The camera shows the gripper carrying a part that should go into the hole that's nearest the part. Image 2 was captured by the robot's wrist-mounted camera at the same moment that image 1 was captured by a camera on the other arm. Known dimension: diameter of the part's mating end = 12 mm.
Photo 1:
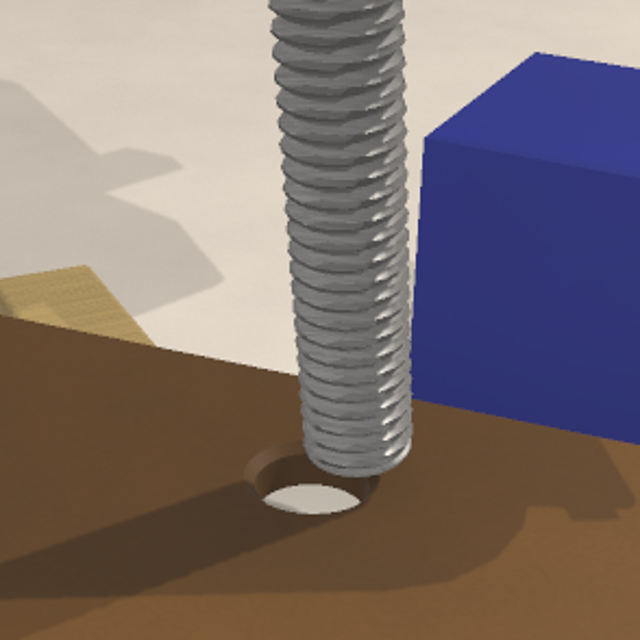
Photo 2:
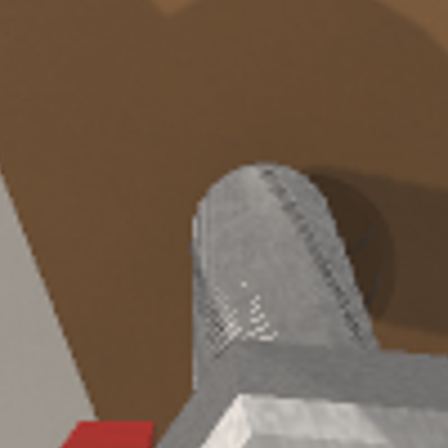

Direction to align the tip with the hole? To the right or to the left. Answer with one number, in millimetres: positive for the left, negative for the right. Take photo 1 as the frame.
5.0
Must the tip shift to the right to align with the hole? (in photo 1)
No
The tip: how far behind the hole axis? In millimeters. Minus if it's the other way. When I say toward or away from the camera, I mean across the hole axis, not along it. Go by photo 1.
0.4
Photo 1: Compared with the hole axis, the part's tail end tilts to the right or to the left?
Left
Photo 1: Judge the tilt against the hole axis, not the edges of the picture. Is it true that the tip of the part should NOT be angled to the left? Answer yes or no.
no
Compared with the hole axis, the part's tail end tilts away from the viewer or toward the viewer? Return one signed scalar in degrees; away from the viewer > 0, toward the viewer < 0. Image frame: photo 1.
-5
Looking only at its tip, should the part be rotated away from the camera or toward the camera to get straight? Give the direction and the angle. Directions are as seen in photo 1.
Toward the camera, 5°
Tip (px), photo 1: (358, 447)
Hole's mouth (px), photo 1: (312, 475)
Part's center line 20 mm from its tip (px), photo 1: (350, 285)
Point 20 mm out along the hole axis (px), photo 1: (314, 310)
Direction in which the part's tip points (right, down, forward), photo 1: [0.03, 0.76, 0.65]
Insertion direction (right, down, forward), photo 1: [-0.05, 0.81, 0.58]
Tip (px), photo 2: (262, 233)
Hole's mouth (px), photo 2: (308, 265)
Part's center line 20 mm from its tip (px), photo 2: (274, 300)
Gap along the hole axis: 3.6 mm
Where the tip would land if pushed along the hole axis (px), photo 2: (265, 223)
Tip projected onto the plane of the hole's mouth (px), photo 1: (357, 474)
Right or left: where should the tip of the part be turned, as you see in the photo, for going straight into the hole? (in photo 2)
right
